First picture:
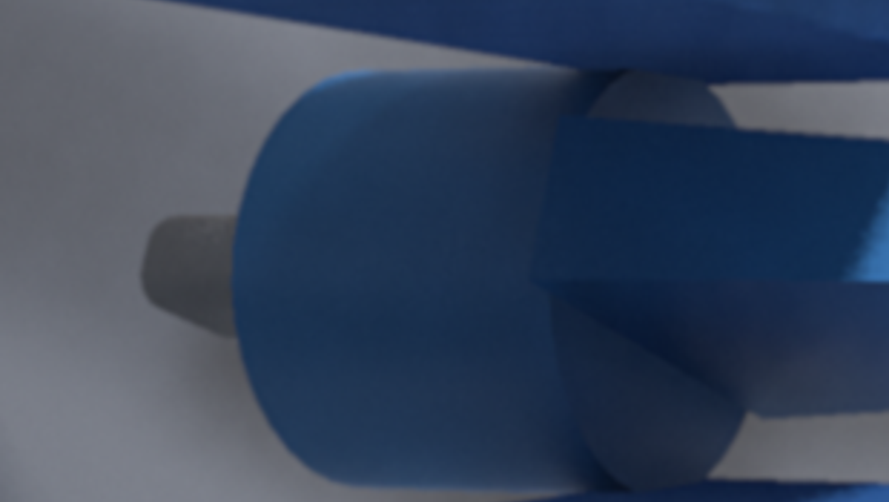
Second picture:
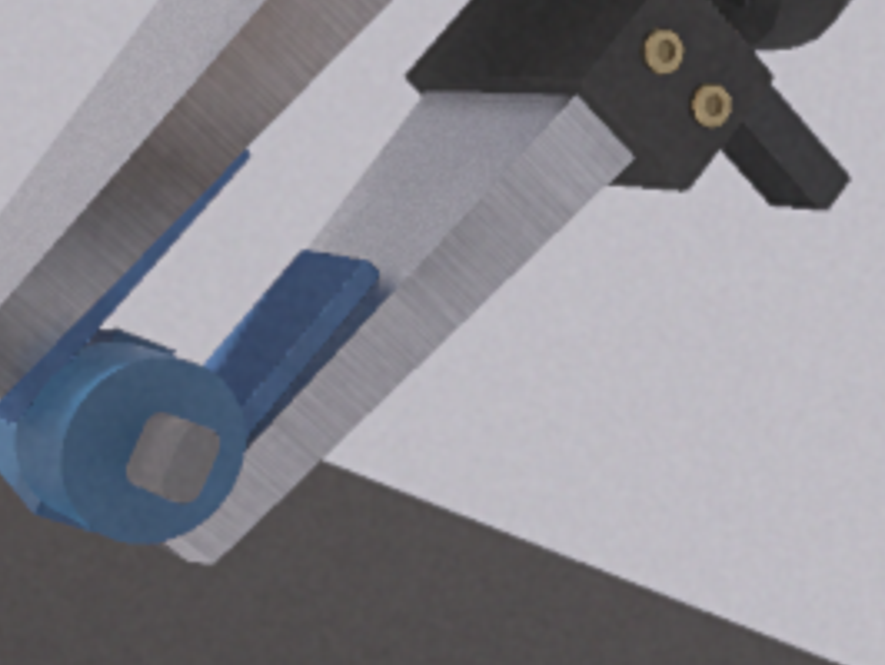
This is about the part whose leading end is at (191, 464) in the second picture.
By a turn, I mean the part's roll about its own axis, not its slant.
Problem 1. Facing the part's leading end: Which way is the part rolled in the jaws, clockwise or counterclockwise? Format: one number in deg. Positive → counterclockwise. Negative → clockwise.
18
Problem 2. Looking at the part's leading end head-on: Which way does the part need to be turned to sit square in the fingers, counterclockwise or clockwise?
clockwise
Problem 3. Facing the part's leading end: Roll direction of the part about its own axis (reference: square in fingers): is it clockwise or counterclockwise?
counterclockwise
